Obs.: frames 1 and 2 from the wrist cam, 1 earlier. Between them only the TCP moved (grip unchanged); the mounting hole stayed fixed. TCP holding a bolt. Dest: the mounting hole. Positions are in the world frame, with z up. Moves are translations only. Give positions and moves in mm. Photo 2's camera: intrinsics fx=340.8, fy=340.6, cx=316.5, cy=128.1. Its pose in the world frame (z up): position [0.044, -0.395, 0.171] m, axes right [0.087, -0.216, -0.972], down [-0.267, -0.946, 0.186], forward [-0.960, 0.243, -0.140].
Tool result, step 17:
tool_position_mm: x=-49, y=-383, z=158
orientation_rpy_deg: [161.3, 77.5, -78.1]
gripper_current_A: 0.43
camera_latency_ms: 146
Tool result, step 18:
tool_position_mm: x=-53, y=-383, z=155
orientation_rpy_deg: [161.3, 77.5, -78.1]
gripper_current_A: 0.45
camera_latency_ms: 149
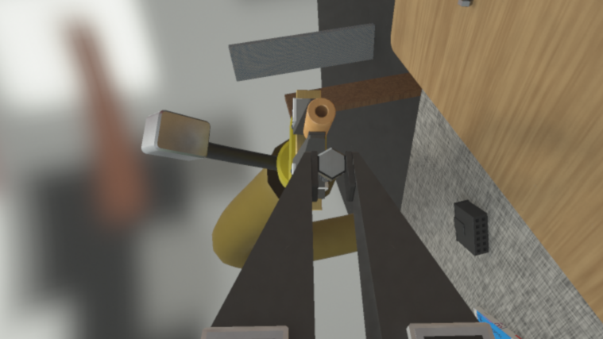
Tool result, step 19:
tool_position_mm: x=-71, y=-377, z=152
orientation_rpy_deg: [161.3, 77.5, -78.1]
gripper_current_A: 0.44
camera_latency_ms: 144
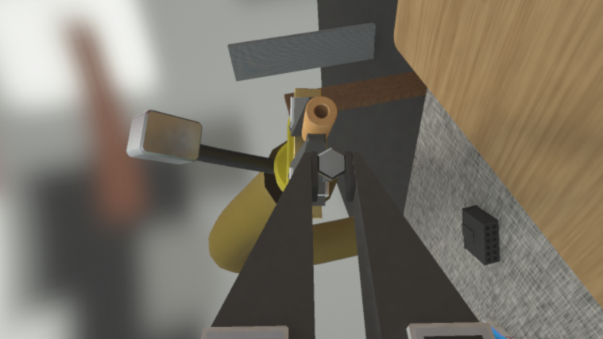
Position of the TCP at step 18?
x=-53, y=-383, z=155

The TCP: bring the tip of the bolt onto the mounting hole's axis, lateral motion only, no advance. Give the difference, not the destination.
x=0, y=28, z=-5

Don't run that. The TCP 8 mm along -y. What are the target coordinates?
x=-71, y=-385, z=152
